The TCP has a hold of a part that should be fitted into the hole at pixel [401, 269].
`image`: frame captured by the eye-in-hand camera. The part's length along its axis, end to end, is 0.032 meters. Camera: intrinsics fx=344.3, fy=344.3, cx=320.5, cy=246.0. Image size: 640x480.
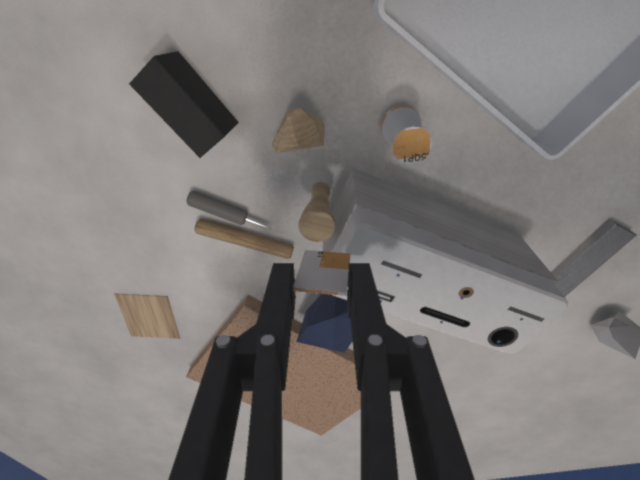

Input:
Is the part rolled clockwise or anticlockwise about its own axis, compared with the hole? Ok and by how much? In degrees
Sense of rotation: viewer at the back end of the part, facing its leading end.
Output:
Anticlockwise, 22°
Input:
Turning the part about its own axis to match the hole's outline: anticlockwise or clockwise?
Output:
Clockwise
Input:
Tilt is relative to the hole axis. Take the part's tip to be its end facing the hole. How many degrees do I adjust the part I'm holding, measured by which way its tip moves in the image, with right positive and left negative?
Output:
-5°
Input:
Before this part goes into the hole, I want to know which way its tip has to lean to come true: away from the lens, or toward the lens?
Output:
Toward the lens
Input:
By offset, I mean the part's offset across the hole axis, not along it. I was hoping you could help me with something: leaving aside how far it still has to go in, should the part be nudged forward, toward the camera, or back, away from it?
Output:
back
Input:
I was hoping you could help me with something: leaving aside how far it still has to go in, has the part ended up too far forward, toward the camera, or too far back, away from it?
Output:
forward
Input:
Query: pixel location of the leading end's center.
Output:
(327, 253)
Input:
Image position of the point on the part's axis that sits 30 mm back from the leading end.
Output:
(319, 289)
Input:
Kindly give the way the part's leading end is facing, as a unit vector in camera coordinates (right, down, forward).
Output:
[0.13, -0.52, 0.84]
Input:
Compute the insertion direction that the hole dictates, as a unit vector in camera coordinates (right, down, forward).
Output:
[0.05, -0.55, 0.83]
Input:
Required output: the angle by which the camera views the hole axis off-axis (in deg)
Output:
38°
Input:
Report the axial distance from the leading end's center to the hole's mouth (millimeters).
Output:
8.6 mm
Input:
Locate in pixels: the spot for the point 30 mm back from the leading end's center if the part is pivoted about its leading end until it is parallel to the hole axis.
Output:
(325, 290)
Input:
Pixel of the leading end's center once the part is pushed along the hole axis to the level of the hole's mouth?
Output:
(328, 244)
